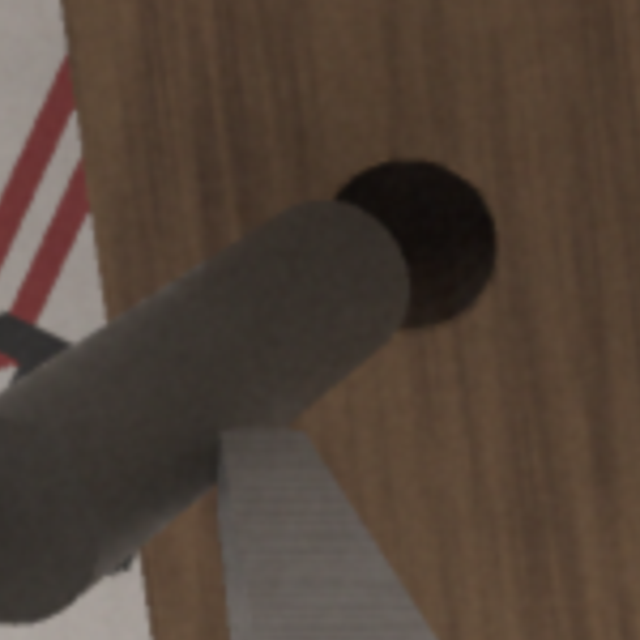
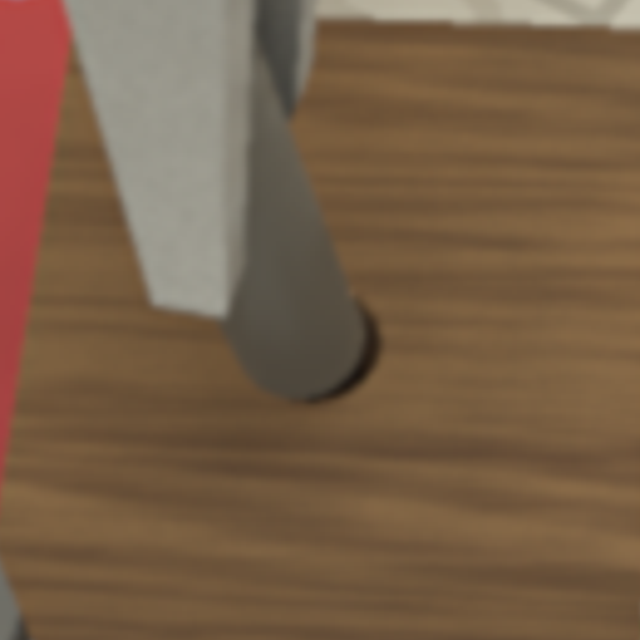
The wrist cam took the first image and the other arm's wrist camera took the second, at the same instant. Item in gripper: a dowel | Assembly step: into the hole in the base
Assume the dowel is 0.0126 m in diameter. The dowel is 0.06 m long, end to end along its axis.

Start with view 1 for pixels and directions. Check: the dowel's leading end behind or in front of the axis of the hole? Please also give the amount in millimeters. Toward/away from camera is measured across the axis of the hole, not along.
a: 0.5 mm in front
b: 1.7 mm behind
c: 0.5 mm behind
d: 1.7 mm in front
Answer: b
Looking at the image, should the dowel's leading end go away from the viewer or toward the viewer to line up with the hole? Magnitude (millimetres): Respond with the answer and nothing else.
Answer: 1.7 mm toward
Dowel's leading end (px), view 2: (298, 336)
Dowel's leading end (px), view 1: (327, 282)
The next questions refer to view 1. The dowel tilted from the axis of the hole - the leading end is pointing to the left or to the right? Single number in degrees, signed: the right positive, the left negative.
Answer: +14
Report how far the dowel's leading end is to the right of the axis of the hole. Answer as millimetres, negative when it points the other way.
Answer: -5.1
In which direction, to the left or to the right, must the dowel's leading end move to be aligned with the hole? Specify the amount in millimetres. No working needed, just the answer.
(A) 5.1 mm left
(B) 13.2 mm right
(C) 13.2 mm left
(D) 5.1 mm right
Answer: D
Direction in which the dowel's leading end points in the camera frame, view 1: [0.40, -0.20, 0.90]
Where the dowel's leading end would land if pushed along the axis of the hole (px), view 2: (307, 389)
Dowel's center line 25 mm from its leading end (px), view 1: (210, 368)
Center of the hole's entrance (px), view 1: (408, 245)
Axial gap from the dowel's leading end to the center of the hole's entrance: 9.5 mm
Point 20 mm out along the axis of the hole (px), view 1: (391, 318)
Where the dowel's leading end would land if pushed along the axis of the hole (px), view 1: (338, 249)
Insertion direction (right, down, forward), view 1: [0.17, -0.23, 0.96]
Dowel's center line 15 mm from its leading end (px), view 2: (272, 280)
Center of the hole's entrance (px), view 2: (313, 343)
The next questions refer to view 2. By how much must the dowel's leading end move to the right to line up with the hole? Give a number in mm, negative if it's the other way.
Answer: +1.4
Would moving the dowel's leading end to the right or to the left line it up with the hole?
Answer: Right
